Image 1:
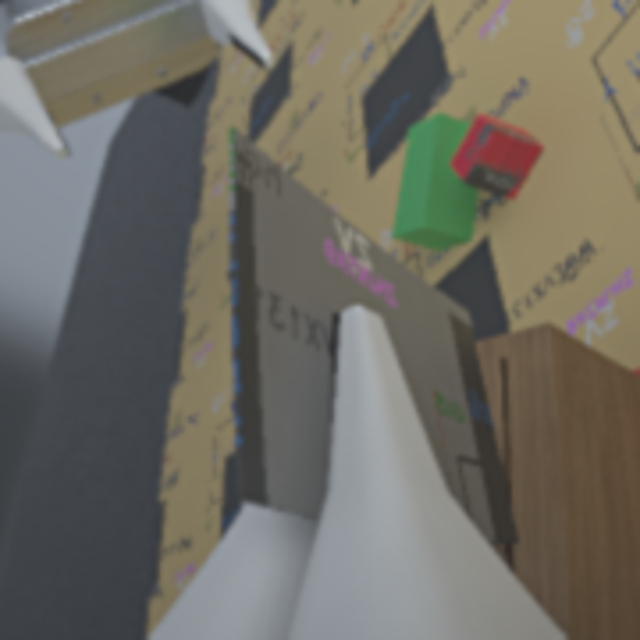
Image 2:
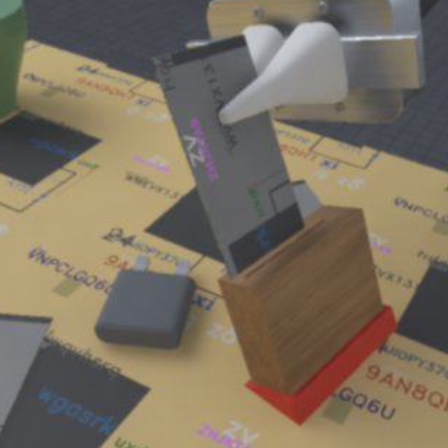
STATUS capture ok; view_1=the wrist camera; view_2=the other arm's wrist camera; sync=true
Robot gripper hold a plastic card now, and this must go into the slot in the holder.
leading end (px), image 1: (491, 424)
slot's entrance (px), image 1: (506, 476)
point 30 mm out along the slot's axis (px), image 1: (420, 450)
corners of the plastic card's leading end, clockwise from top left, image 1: (466, 319), (470, 318), (518, 537), (514, 538)
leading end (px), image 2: (270, 251)
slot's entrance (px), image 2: (287, 246)
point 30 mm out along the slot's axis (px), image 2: (270, 182)
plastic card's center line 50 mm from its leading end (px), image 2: (231, 136)
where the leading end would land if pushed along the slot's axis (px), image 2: (272, 258)
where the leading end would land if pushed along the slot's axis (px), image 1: (499, 427)
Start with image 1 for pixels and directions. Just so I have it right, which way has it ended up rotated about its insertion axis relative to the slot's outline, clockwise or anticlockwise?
Anticlockwise
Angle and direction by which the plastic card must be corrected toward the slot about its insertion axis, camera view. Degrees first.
8° clockwise
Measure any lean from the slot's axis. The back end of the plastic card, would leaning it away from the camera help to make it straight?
Yes
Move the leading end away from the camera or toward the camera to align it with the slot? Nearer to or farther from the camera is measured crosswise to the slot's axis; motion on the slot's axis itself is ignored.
toward
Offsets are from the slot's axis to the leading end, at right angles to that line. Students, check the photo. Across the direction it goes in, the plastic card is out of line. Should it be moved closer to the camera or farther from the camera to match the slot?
Closer
